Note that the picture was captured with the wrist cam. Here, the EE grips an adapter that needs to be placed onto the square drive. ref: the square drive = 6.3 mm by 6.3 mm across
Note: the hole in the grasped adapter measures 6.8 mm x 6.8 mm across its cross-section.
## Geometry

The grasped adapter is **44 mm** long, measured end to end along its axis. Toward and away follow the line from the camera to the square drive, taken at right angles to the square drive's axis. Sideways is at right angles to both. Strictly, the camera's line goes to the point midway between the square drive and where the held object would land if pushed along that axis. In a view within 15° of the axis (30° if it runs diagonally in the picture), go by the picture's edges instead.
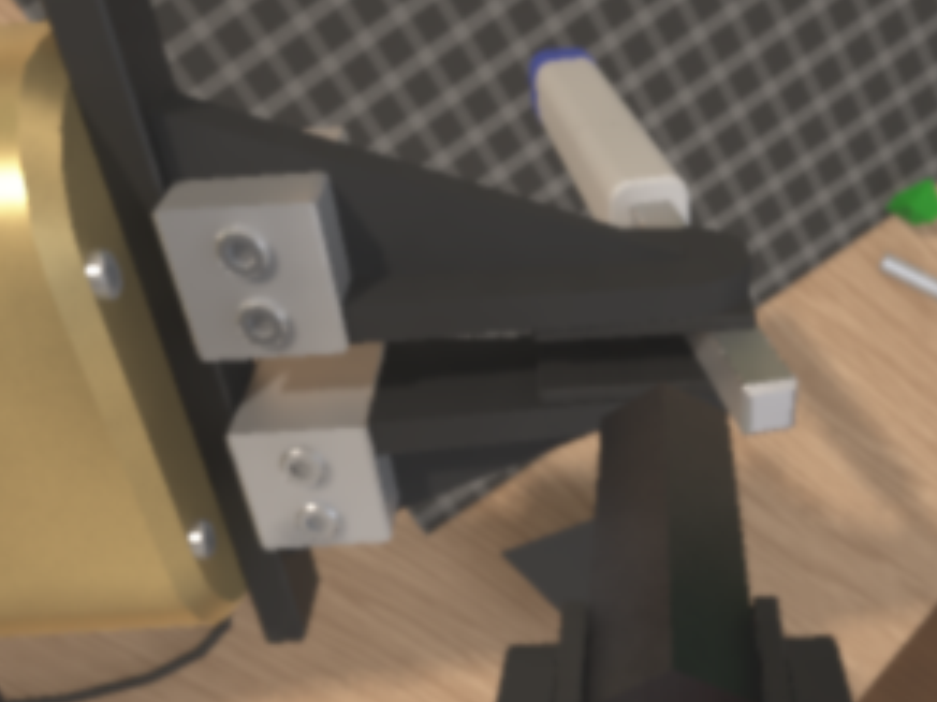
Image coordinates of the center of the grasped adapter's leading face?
(665, 447)
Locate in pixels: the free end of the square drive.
(771, 411)
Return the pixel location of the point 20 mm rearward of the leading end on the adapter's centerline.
(668, 559)
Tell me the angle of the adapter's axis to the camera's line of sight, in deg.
30
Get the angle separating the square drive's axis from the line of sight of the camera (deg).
35
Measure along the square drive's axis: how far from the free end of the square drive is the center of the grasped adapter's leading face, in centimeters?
0.88 cm
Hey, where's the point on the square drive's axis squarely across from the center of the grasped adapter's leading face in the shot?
(797, 451)
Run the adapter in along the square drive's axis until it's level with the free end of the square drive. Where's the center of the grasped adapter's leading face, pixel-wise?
(645, 405)
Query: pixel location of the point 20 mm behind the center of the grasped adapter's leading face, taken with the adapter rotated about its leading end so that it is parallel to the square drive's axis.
(719, 560)
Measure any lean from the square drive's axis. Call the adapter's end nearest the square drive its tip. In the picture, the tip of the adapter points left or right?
right
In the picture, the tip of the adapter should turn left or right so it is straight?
left
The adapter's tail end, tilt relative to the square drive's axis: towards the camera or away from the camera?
towards
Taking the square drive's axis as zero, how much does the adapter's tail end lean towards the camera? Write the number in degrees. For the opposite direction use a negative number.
8
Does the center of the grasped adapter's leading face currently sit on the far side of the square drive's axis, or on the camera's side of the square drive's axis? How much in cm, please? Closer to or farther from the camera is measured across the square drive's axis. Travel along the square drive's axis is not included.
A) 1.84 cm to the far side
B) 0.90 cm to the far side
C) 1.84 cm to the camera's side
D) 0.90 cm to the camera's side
D
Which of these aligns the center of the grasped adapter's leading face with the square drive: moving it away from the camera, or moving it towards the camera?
away
